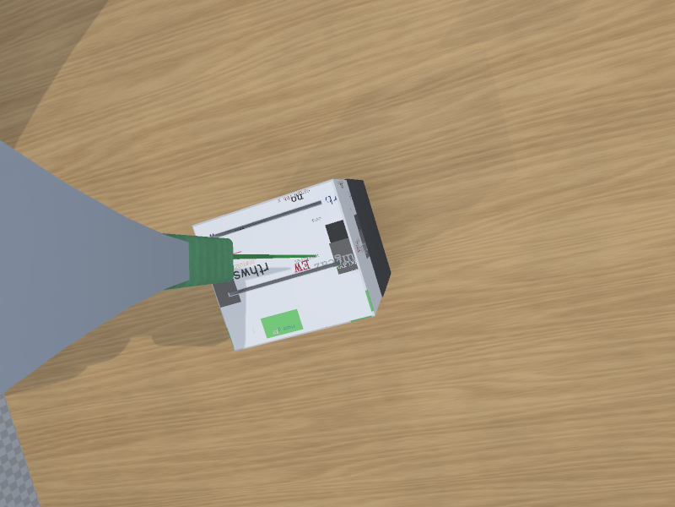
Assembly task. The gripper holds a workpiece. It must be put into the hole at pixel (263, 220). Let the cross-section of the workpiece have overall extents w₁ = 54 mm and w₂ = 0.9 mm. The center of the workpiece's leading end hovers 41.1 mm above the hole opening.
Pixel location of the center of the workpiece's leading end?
[242, 257]
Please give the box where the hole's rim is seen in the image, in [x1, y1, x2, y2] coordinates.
[210, 201, 319, 239]
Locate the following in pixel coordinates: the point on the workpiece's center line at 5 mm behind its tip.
[236, 257]
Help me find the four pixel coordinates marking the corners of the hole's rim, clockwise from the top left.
[210, 235], [318, 201], [319, 204], [212, 239]
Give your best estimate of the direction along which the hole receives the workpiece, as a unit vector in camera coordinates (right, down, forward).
[0.18, -0.15, 0.97]
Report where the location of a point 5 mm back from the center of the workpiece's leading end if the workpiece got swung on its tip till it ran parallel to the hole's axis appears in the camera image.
[236, 260]
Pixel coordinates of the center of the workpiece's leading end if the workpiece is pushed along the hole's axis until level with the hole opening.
[278, 243]
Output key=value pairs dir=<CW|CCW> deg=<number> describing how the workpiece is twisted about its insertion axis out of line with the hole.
dir=CW deg=14
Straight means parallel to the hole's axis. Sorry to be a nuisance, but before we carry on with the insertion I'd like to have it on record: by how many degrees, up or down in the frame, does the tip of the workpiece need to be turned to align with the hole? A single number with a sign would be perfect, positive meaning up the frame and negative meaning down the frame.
+9°
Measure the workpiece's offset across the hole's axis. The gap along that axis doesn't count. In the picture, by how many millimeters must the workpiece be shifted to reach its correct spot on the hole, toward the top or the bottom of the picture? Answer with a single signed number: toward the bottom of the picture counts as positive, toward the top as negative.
-11.4 mm
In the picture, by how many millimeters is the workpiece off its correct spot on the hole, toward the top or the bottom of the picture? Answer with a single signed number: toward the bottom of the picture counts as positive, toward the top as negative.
+11.4 mm
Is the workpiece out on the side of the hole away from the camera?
No
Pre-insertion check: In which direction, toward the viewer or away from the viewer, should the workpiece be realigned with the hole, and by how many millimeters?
Away from the viewer, 3.5 mm
